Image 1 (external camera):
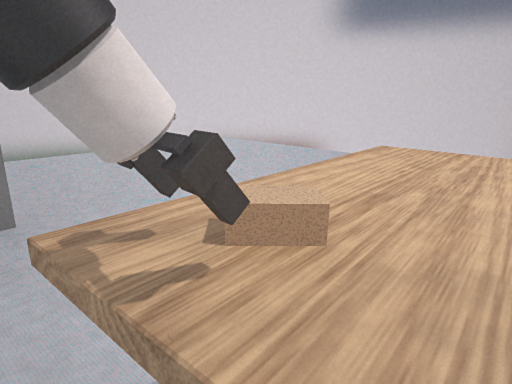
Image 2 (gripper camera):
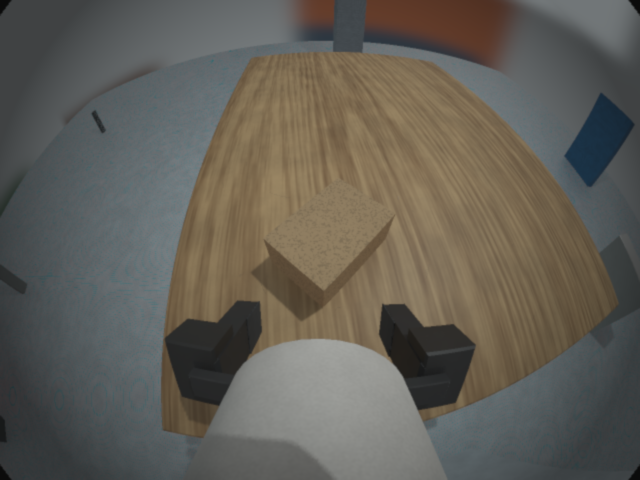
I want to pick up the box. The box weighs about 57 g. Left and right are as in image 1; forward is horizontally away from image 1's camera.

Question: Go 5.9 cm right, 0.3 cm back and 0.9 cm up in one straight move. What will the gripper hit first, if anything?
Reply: Nothing
